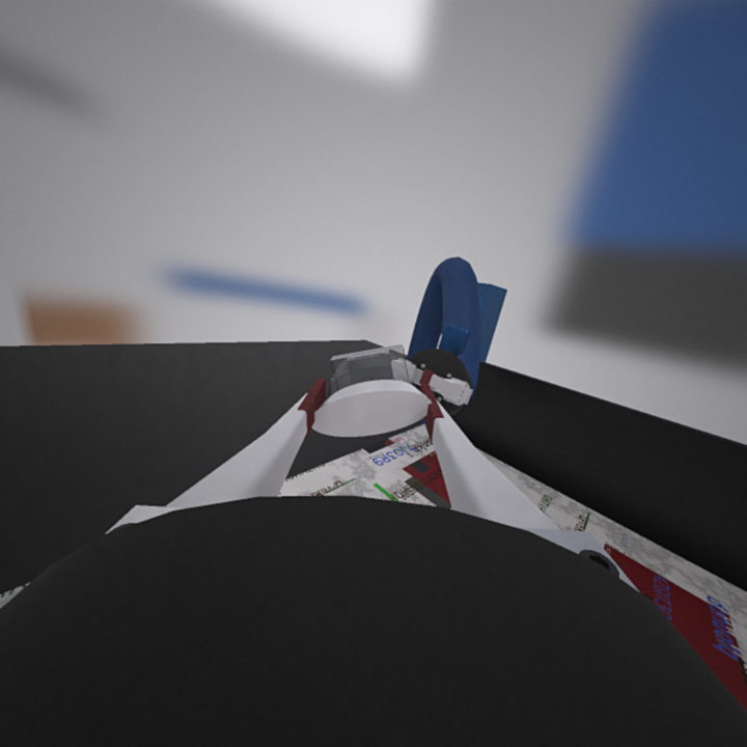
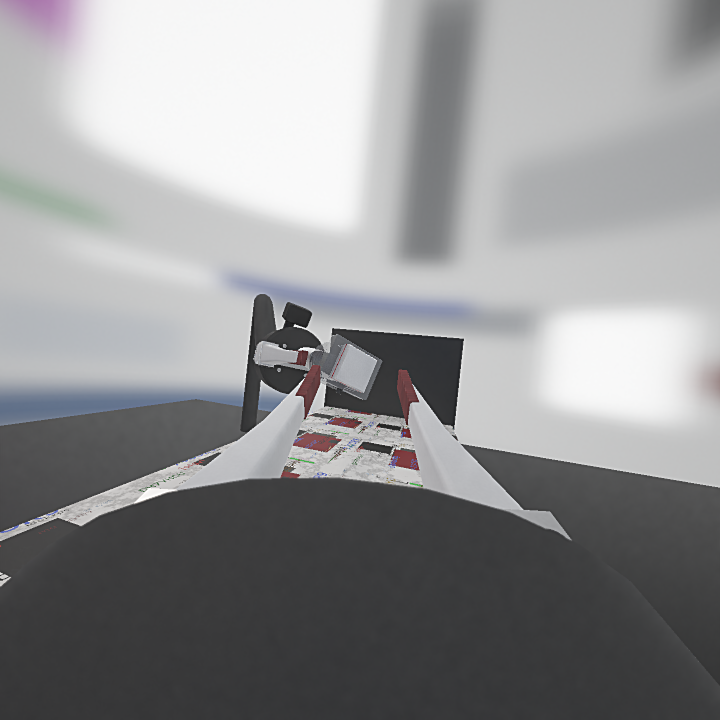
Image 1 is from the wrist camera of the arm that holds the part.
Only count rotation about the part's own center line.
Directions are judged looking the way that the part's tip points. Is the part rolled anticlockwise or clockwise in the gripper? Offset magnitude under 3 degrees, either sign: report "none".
anticlockwise
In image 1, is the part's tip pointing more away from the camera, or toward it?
away
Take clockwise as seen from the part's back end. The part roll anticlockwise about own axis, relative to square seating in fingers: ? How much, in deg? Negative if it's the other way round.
13
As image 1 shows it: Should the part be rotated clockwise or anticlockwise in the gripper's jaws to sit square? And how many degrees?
13 degrees clockwise
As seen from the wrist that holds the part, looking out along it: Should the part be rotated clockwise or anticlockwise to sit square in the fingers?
clockwise
